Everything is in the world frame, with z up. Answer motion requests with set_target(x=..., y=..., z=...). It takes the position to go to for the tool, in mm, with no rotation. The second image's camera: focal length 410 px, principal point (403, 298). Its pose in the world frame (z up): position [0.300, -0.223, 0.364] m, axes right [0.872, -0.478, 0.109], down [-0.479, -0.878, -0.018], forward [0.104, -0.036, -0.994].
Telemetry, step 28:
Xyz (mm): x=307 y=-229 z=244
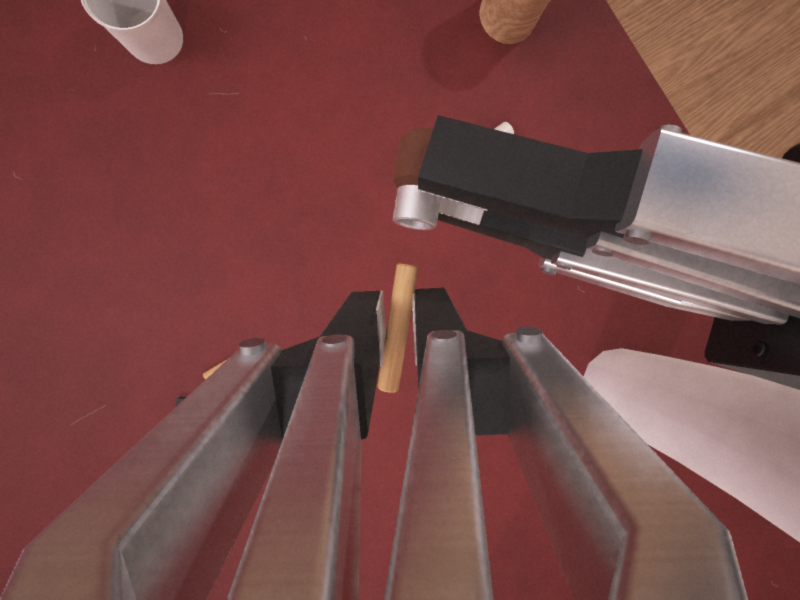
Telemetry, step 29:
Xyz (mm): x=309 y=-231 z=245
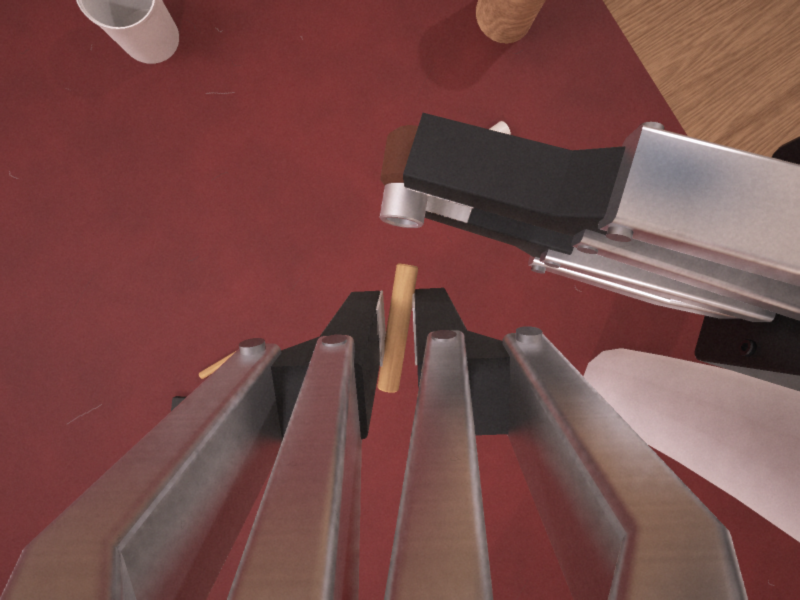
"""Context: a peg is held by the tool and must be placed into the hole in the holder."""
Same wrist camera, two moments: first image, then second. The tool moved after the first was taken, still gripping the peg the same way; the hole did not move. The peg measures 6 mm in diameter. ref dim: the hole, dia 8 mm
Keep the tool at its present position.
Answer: set_target(x=309, y=-231, z=245)
